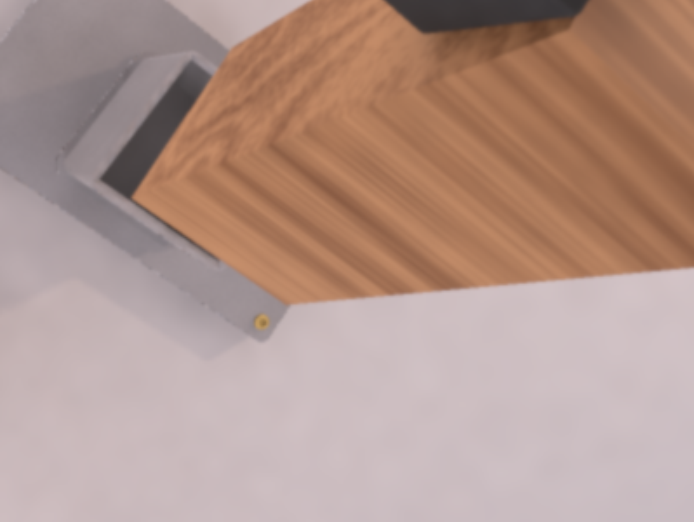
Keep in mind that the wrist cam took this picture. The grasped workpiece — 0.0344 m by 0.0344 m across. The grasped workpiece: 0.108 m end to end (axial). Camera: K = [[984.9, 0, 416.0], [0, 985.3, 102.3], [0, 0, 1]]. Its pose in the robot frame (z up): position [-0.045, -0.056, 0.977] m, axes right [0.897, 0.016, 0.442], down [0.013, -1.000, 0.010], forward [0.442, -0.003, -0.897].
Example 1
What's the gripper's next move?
Swing the grasped workpiece's tail end 9.0° left and 12.4° toward the bottom of the picture, pivoting on its tip. Shift the grasped workpiece 7.0 mm right and 2.1 mm toward the bottom of the picture. Then guide it straight in.
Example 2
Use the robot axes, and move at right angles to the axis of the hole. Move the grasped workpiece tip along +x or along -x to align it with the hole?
+x
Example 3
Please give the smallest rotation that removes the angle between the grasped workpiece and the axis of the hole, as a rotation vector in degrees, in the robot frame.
[13, -9, 0]
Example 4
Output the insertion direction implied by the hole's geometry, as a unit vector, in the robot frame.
[0.00, 0.00, -1.00]
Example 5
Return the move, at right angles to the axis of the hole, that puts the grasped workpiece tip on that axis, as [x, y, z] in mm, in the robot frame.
[7.0, -2.0, 0.0]
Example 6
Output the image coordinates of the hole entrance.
(206, 161)
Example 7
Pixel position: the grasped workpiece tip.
(258, 174)
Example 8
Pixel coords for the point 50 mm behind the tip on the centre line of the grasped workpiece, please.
(410, 123)
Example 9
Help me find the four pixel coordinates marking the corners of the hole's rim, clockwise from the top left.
(192, 59), (303, 145), (219, 263), (99, 179)
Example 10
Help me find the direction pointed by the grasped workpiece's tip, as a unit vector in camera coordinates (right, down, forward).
[-0.57, 0.21, 0.80]
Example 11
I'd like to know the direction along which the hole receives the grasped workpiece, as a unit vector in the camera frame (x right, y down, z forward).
[-0.44, -0.01, 0.90]
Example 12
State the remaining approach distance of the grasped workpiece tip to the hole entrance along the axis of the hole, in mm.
Unclear from nearly end-on: about 62 to 88 mm. A side view would settle it.
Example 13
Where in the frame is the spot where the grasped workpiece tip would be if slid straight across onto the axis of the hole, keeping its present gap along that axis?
(294, 184)
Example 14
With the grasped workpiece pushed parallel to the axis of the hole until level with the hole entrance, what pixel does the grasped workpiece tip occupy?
(177, 154)
